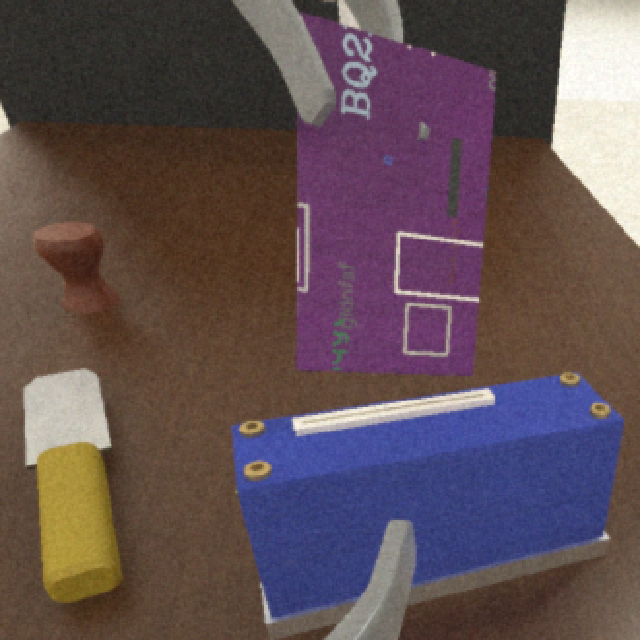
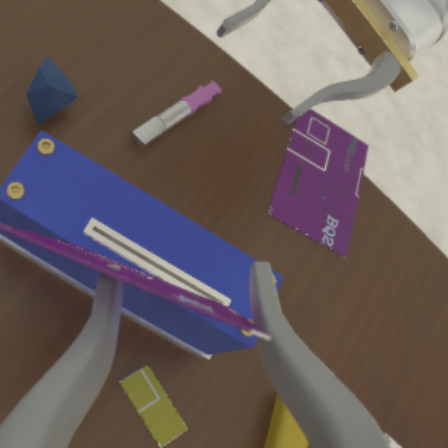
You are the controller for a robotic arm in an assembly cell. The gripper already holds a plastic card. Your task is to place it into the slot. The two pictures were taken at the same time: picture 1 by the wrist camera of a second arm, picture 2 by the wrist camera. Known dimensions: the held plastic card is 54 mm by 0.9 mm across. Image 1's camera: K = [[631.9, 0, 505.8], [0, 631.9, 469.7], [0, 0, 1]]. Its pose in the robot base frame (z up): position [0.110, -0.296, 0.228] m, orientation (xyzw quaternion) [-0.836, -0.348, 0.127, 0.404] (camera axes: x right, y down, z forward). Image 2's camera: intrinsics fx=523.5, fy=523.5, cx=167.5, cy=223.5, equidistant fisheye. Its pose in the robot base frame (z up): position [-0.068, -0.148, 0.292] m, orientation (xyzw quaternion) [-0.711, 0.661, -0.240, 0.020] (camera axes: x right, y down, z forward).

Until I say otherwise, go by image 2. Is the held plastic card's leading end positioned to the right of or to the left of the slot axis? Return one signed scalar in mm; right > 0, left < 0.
-3.2

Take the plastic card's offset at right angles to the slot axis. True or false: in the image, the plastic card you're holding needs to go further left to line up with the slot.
False

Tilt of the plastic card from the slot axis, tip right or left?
Right

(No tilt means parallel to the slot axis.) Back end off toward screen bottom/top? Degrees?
Toward screen bottom, 11.8°

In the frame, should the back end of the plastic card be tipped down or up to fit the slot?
up

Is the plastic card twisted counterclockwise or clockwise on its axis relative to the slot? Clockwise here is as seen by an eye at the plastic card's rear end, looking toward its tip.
Counterclockwise

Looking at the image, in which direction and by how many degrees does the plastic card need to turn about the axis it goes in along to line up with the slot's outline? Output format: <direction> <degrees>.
clockwise 6.7

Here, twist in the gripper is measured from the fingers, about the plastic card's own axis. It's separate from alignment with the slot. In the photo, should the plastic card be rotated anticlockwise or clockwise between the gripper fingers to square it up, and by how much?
It should be rotated 23.0° anticlockwise between the fingers.

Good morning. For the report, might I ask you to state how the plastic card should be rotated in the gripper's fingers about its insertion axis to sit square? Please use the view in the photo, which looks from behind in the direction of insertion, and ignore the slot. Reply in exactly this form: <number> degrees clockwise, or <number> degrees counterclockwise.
23.0 degrees counterclockwise

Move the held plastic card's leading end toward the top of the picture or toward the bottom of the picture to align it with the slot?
Up

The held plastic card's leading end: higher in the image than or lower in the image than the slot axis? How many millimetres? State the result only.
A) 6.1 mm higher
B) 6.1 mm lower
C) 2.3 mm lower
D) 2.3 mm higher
B
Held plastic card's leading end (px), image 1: (390, 373)
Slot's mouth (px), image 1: (397, 407)
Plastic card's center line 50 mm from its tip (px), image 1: (398, 191)
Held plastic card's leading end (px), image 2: (156, 278)
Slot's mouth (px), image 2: (159, 266)
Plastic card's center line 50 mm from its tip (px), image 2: (144, 280)
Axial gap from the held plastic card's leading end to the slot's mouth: 7.9 mm
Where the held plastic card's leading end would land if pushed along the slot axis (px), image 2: (150, 283)
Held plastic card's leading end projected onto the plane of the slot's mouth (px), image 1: (392, 396)

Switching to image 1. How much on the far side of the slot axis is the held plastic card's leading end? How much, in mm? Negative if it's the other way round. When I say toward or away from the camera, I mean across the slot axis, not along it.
6.8
